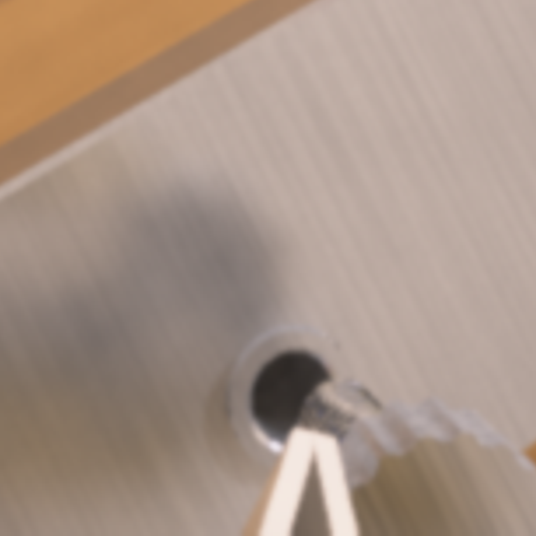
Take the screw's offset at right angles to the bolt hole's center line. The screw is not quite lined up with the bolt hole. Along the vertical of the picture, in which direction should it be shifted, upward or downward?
Downward
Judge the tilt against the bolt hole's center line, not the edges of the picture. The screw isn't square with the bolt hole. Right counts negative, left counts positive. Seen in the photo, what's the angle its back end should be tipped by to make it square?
-2°
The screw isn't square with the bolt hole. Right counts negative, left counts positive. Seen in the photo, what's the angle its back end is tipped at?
2°
